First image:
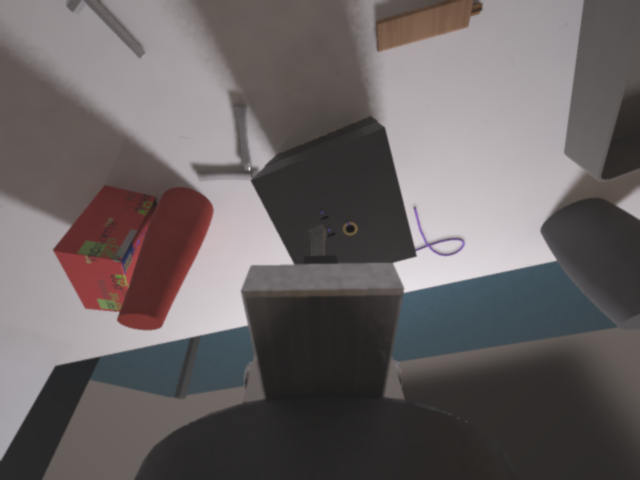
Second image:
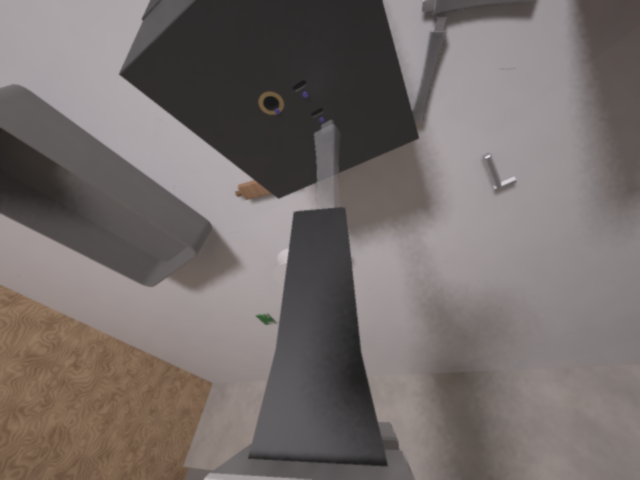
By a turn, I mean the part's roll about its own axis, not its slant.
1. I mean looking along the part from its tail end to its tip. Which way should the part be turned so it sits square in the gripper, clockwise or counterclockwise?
clockwise
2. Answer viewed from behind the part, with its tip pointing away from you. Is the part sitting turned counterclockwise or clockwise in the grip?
counterclockwise
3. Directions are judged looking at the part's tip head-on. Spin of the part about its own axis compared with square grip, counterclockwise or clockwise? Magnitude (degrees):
clockwise, 23 degrees
